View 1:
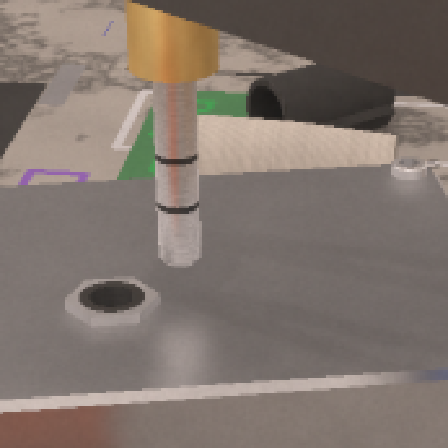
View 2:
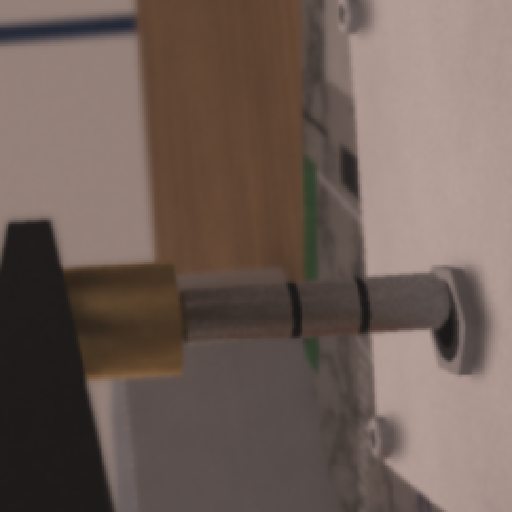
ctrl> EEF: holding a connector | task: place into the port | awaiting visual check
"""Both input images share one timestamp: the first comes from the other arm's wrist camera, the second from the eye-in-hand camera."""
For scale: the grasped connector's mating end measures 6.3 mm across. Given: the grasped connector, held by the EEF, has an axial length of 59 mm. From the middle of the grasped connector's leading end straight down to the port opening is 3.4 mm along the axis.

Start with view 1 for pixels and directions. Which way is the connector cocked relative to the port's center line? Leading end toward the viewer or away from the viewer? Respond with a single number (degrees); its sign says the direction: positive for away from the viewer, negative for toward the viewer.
0
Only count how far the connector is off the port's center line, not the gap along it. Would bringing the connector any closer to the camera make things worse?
No
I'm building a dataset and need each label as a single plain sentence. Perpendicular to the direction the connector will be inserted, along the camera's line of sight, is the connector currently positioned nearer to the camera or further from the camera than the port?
It is positioned further from the camera.
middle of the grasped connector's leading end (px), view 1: [180, 260]
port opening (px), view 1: [112, 296]
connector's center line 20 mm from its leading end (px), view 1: [176, 134]
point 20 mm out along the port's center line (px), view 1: [105, 170]
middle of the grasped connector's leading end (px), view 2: [443, 299]
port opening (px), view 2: [444, 320]
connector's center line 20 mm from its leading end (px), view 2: [264, 311]
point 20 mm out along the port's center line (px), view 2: [279, 331]
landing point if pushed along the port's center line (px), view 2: [473, 297]
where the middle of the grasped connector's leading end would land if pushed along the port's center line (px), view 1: [180, 281]
